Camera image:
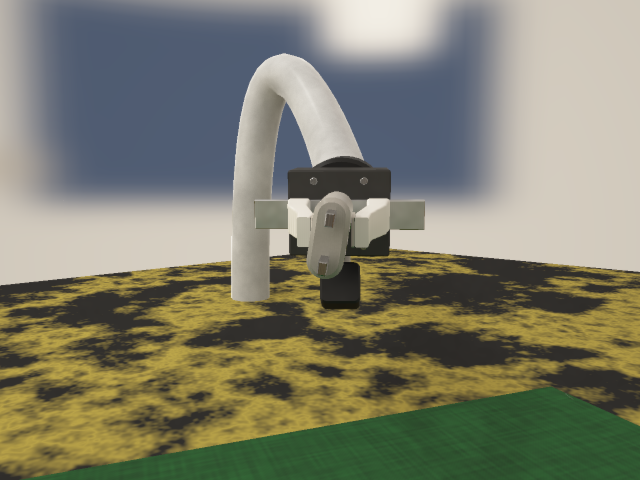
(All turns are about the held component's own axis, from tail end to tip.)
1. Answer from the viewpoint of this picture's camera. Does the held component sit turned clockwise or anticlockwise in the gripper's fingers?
clockwise
